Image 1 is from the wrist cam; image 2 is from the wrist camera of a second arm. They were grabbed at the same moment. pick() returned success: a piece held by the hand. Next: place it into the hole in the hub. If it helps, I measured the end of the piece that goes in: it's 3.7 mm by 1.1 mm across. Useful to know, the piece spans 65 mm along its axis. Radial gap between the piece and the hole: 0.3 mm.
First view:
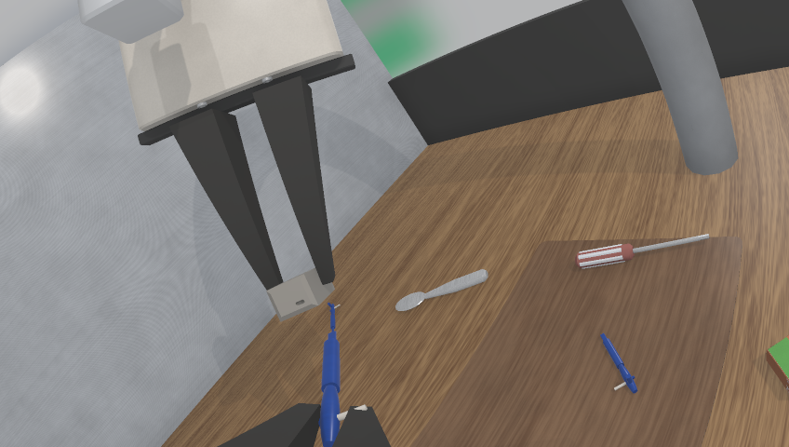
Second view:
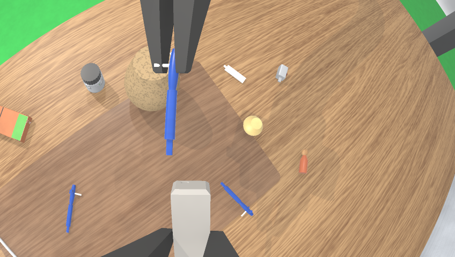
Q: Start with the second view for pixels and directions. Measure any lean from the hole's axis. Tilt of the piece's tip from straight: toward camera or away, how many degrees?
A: Toward, 18°
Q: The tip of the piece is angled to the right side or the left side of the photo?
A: It is angled to the left side.
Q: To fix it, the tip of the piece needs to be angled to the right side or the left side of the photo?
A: It needs to be angled to the right side.
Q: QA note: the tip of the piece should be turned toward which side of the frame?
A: Right
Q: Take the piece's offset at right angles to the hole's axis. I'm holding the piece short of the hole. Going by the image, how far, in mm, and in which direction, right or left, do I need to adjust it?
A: 8.3 mm, right
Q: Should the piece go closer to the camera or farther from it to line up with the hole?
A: Closer
